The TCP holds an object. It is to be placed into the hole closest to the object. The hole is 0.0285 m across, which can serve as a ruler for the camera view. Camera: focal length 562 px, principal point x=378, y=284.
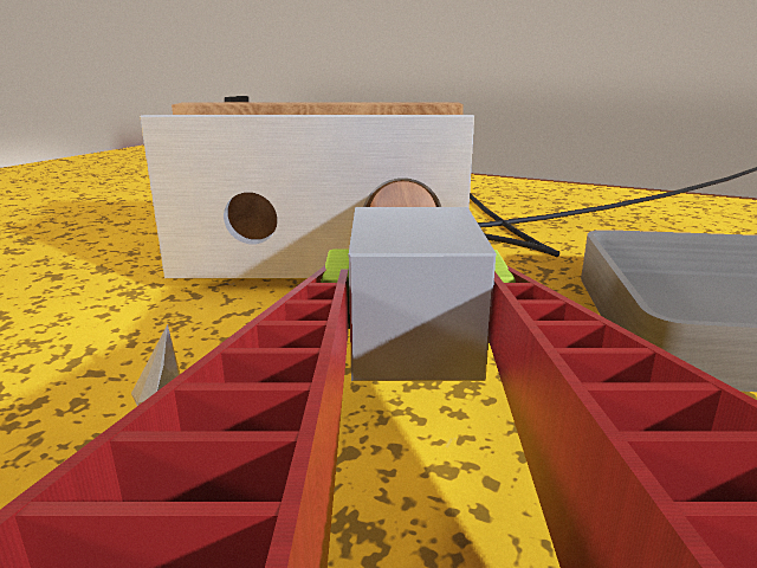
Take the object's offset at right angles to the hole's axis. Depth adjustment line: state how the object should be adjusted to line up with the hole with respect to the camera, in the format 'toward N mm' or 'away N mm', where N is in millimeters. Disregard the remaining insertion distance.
away 2.0 mm

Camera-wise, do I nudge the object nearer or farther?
farther
